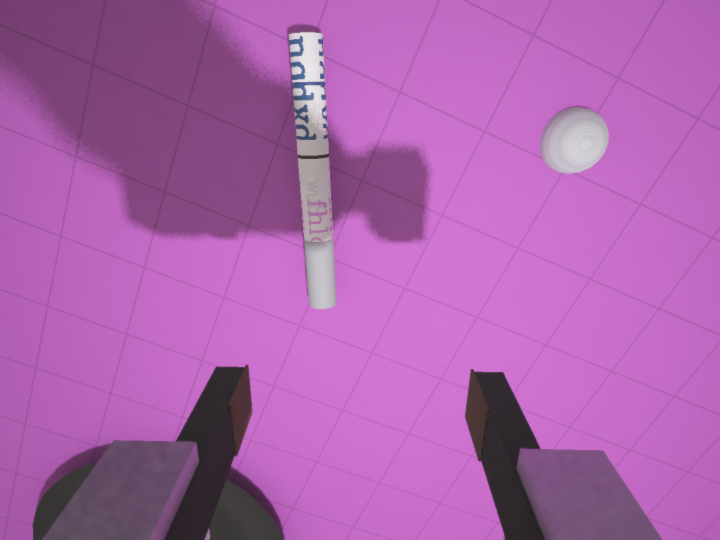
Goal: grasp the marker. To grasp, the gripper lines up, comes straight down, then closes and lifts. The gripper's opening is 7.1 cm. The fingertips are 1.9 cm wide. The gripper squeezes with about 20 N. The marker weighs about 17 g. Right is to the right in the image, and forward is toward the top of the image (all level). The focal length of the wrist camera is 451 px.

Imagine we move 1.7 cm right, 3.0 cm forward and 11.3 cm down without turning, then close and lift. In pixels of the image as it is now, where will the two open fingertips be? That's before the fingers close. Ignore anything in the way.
(326, 212) and (459, 214)

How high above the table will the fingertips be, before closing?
1.0 cm

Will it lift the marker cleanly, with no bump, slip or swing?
No.
